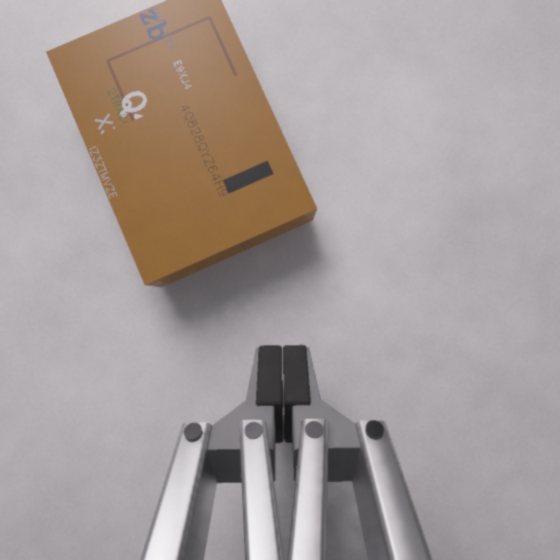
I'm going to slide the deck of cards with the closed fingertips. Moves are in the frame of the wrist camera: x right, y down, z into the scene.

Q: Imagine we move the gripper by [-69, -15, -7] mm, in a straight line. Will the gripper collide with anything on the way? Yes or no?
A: No
